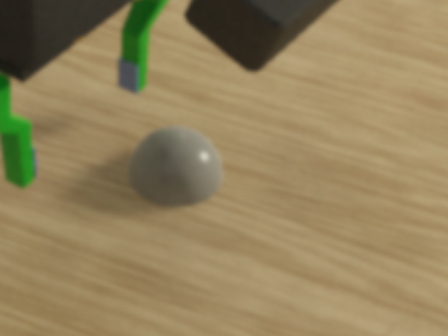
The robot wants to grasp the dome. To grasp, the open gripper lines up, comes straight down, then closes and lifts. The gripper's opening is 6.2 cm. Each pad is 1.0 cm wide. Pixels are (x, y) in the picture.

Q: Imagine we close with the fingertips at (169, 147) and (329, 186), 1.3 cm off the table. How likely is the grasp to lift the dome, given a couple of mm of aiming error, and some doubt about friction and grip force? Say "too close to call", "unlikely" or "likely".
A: unlikely
